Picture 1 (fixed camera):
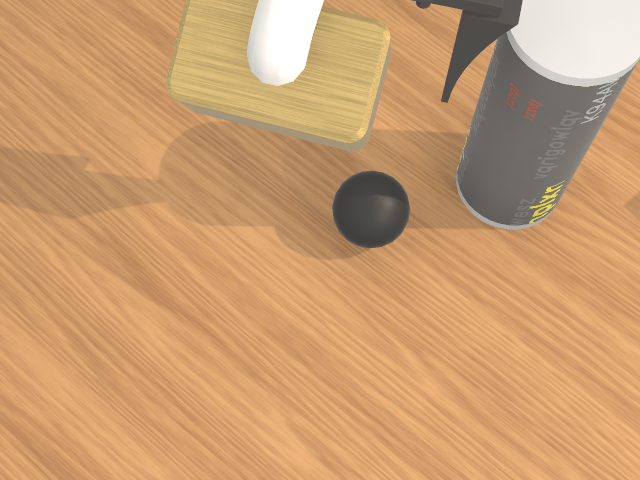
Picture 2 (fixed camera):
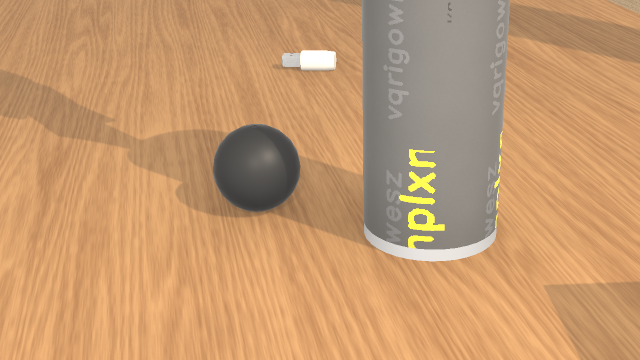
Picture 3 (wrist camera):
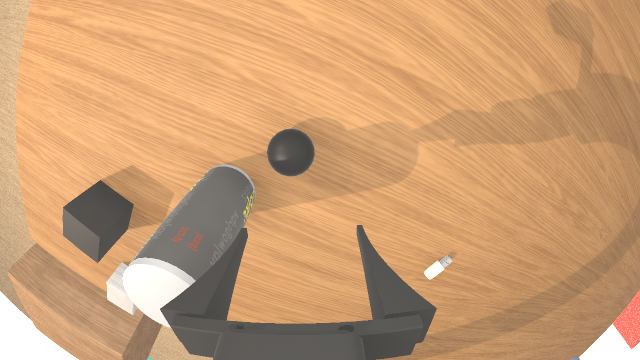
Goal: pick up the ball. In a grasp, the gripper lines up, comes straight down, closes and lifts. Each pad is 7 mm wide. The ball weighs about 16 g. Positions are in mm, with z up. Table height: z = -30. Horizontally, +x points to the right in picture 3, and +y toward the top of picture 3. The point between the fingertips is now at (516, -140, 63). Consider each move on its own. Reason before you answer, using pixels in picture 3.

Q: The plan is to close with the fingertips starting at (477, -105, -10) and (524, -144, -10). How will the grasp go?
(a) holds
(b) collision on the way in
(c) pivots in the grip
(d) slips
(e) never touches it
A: Open fingertips: (254, 135) and (316, 182)
Their height above the table: 20 mm
Way in: clear.
The fingers overlap it by 17 mm from their tips.
Width at the pads: 35 mm
Once gripped, the pads press on it about 15° from head-on.
Weight: about 16 g
Center of mass: (290, 152), 7 mm horizontally from the middle of where it's gripped
The pads can hold that.
Answer: a

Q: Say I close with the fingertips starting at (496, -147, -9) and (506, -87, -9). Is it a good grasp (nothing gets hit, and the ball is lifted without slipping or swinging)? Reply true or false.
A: Open fingertips: (280, 187) and (290, 111)
Their height above the table: 21 mm
Way in: clear.
The fingers overlap it by 15 mm from their tips.
Width at the pads: 35 mm
Once gripped, the pads press on it about 15° from head-on.
Weight: about 16 g
Center of mass: (290, 152), 5 mm horizontally from the middle of where it's gripped
The pads can hold that.
Answer: true

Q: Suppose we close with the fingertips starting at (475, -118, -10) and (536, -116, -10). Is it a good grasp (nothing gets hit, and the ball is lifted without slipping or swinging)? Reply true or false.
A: Open fingertips: (251, 151) and (330, 148)
Their height above the table: 20 mm
Way in: clear.
The fingers overlap it by 16 mm from their tips.
Width at the pads: 35 mm
Once gripped, the pads press on it about 10° from head-on.
Weight: about 16 g
Center of mass: (290, 152), 3 mm horizontally from the middle of where it's gripped
The pads can hold that.
Answer: true
